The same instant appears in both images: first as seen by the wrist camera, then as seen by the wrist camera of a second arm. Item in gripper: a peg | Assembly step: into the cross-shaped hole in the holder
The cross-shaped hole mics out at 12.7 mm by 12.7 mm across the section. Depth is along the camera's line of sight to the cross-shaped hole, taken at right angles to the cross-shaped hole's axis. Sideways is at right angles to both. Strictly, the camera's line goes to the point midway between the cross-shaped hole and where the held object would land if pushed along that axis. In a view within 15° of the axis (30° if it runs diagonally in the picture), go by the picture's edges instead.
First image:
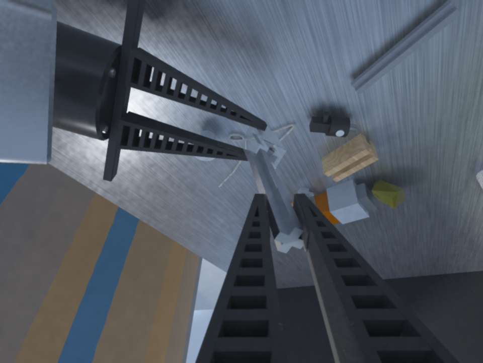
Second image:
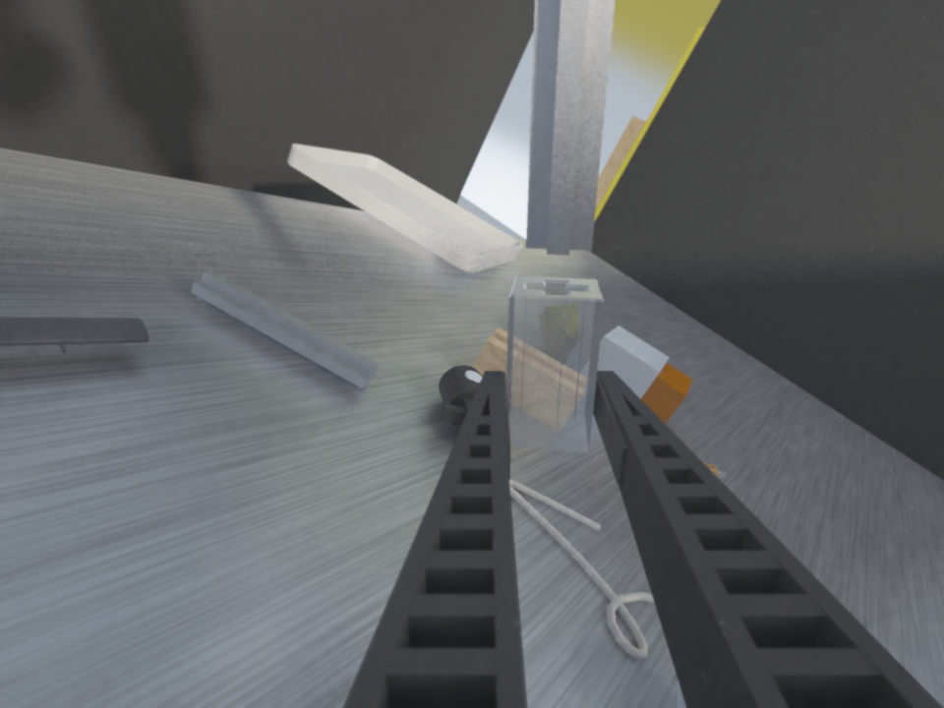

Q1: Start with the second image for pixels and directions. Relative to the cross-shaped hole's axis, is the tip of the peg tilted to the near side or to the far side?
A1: Far side
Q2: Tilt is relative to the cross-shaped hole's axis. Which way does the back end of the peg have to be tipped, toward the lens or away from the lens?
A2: Away from the lens
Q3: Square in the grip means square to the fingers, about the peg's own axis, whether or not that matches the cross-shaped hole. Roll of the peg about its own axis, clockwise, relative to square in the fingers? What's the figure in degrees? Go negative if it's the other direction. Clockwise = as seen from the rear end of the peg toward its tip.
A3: 29
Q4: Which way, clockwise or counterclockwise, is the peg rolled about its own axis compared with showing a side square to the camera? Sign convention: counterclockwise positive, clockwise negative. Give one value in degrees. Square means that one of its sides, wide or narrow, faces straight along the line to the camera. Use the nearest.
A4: 0
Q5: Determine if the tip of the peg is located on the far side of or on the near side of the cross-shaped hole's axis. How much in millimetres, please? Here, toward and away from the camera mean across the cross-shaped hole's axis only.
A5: Near side, 11.2 mm
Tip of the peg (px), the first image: [257, 157]
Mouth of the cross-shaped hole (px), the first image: [268, 157]
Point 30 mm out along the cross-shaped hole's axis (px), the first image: [281, 180]
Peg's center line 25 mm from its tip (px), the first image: [265, 177]
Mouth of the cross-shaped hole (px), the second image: [556, 286]
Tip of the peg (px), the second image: [558, 246]
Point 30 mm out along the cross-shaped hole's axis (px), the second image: [566, 136]
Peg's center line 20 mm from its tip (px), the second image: [566, 132]
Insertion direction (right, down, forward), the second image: [-0.01, 0.93, 0.36]
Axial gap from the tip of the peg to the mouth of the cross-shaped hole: 10.4 mm
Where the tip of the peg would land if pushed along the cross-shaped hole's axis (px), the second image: [554, 300]
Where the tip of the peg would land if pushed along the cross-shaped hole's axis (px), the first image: [254, 150]
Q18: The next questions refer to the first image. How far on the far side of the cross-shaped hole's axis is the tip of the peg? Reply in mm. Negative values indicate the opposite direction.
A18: -9.4
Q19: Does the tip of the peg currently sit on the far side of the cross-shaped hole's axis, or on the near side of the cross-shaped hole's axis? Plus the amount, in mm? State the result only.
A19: Near side, 9.4 mm
